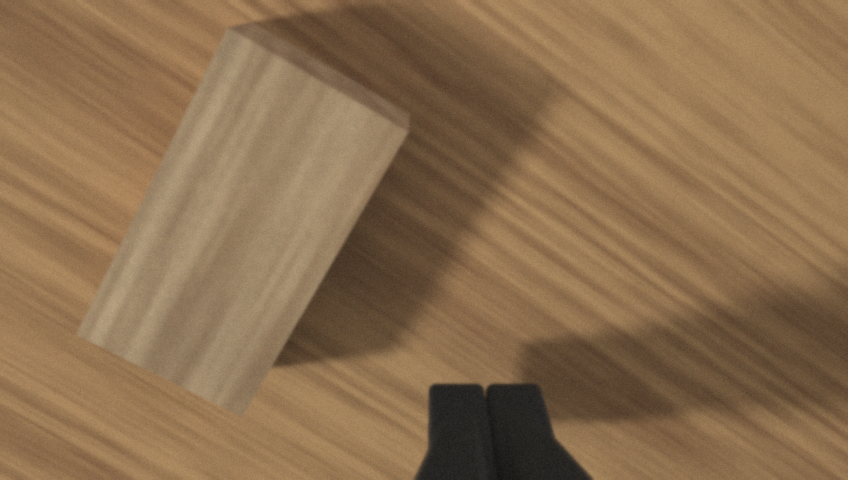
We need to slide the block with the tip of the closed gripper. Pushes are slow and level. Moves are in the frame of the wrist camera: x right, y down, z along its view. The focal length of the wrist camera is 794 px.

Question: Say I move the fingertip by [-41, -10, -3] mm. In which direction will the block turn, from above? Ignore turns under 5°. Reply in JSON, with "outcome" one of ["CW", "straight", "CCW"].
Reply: {"outcome": "CW"}

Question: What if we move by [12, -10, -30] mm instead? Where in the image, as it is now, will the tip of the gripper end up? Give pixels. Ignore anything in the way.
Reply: [608, 403]
